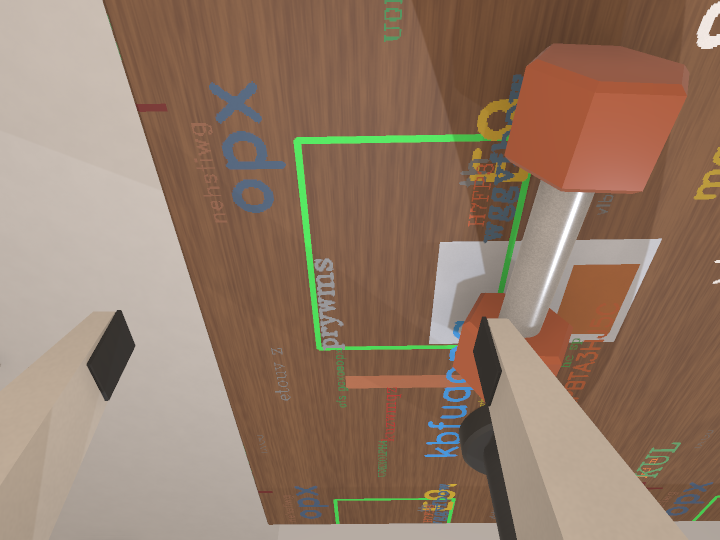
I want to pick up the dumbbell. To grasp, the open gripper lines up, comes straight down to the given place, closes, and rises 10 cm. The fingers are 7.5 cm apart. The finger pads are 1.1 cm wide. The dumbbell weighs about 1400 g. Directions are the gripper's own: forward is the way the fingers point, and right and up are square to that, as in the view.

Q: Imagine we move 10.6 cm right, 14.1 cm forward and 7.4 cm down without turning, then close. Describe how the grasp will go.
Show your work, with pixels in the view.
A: Open fingertips: (458, 238) and (595, 241)
Their height above the table: 1.1 cm
Way in: clear.
The fingers overlap it by 3.0 cm from their tips.
Width at the pads: 2.2 cm
Once gripped, the pads press on it about 15° from head-on.
Weight: about 1400 g
Center of mass: (543, 253), 0.4 cm horizontally from the middle of where it's gripped
The pads can hold that.
Answer: It's held firmly, and lifts cleanly.

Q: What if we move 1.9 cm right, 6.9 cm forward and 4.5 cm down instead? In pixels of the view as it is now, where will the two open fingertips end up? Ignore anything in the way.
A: (279, 280) and (472, 284)

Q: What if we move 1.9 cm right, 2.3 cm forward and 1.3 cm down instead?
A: (246, 300) and (523, 305)

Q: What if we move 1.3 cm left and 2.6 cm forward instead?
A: (116, 253) and (408, 259)

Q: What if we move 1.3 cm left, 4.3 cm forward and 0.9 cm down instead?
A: (149, 243) and (401, 248)

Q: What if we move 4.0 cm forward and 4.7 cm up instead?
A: (136, 43) and (481, 53)

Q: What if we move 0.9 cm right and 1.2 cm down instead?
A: (182, 365) and (505, 371)

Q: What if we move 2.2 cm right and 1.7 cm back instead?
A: (210, 396) and (606, 402)
